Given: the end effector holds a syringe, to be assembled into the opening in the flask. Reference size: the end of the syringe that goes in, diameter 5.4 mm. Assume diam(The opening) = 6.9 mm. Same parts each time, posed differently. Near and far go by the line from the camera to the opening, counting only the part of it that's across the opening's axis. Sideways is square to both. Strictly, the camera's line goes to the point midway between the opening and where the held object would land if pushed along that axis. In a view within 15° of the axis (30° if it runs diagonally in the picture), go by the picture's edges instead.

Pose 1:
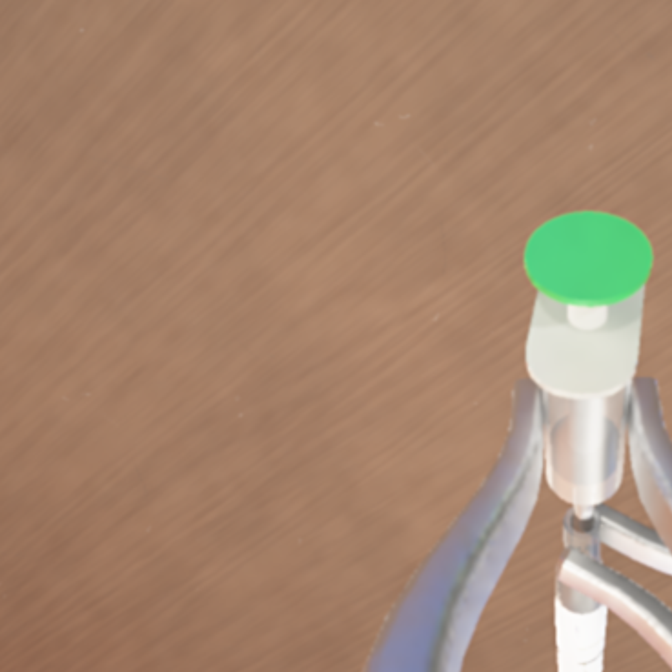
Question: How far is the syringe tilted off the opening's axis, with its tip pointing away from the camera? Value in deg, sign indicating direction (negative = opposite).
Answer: 0

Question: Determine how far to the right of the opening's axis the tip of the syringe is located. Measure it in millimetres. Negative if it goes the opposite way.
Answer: 0.2
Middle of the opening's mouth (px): (582, 521)

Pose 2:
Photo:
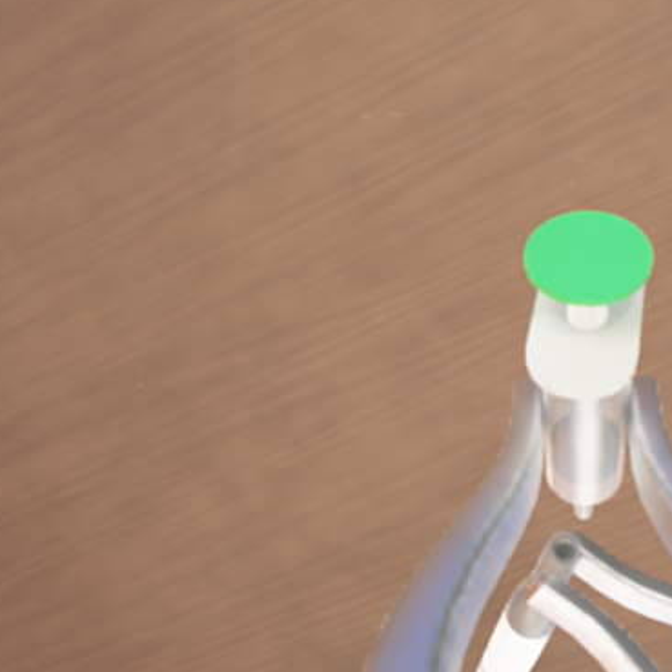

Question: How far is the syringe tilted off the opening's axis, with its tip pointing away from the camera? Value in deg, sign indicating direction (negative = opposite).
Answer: 8

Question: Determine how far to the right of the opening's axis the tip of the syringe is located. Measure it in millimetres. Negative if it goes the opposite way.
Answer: 0.1
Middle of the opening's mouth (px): (565, 547)

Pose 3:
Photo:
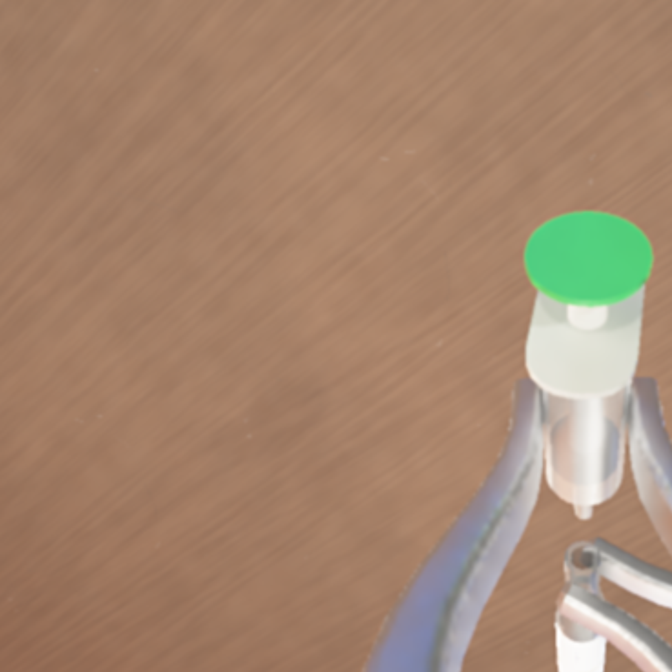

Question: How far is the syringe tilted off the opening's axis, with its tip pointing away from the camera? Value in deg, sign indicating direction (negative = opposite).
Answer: 0

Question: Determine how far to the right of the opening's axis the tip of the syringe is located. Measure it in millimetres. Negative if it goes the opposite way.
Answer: 0.0
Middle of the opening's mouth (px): (582, 557)

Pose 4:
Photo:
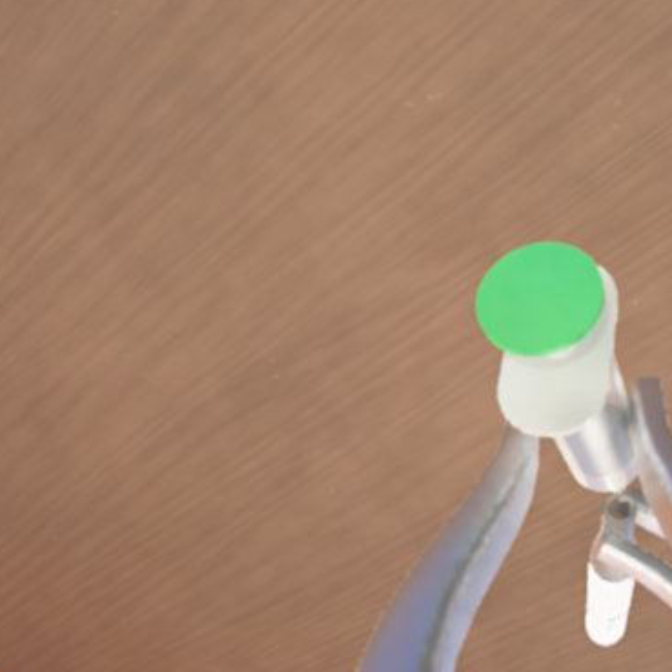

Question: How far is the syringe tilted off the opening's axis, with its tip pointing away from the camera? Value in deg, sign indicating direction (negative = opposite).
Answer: 5

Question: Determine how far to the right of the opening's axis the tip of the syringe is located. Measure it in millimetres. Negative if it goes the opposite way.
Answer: -1.4
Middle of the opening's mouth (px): (620, 509)

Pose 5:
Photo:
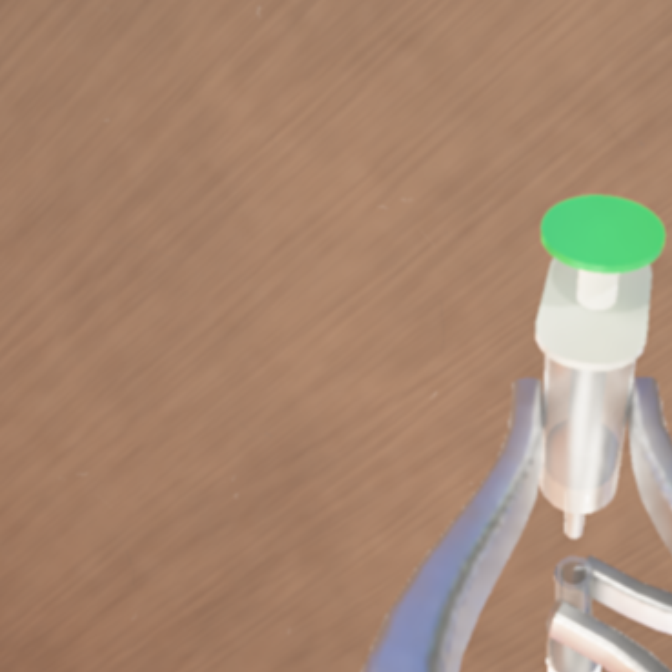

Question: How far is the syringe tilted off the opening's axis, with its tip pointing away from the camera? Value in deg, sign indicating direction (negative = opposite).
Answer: 0

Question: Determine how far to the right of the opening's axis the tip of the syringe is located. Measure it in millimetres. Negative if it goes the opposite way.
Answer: -0.1
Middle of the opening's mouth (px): (573, 572)

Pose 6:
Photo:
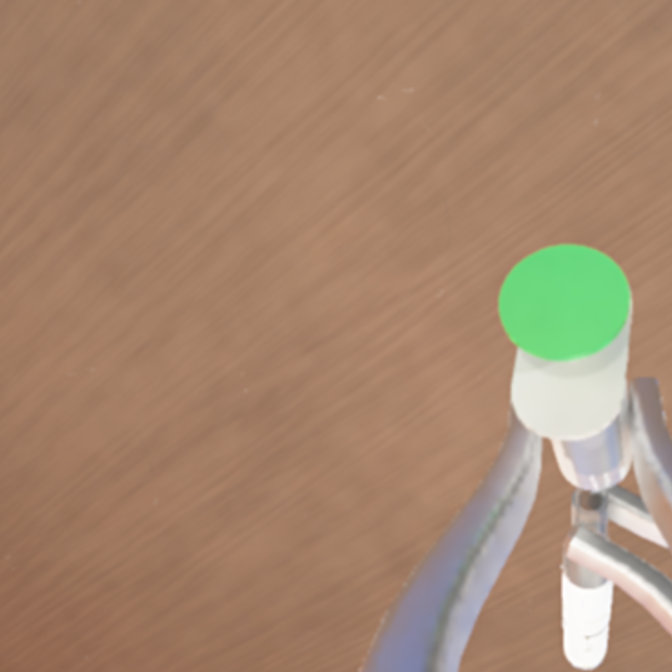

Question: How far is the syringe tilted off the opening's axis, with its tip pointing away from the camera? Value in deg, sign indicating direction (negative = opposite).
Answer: 9

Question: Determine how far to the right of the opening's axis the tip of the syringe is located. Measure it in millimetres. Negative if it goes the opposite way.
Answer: 2.4
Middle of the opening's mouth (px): (590, 499)

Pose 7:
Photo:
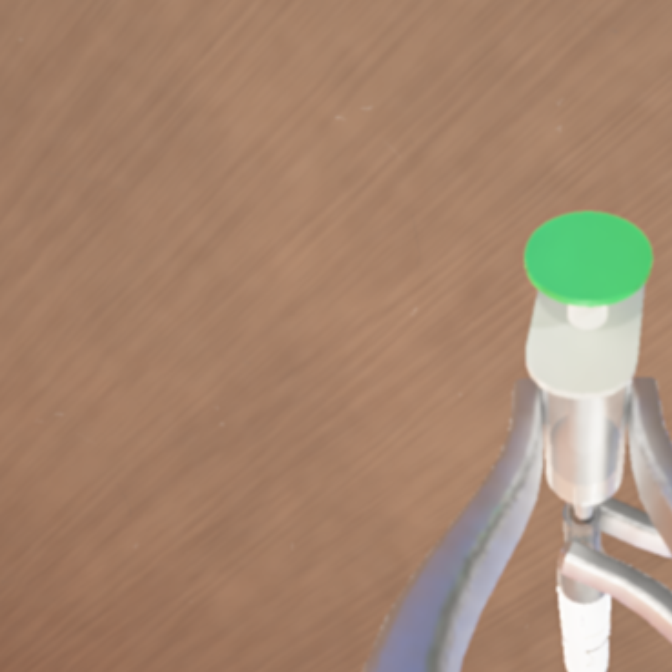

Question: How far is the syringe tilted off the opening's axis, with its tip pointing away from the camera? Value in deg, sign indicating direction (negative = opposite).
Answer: -2

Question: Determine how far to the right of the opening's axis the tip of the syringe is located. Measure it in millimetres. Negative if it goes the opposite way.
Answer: 0.4
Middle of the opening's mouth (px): (582, 513)

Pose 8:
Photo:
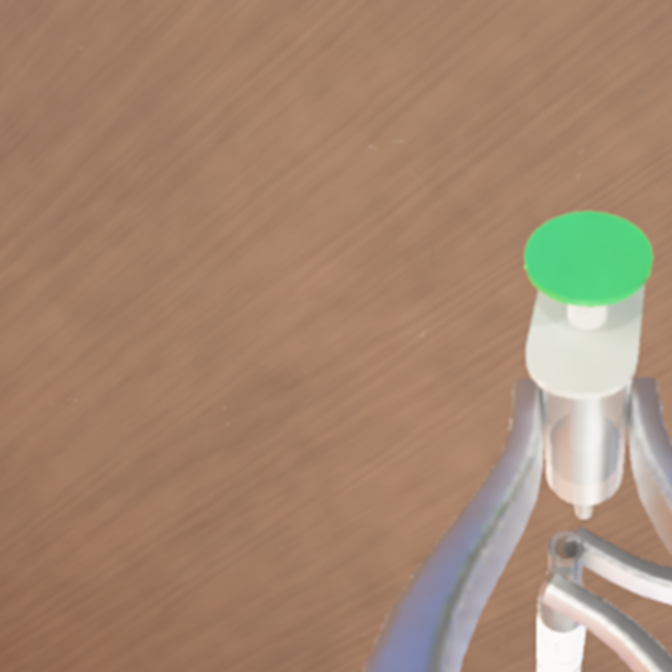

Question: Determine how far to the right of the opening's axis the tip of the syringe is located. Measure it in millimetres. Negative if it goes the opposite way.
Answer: 3.8
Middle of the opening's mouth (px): (566, 547)
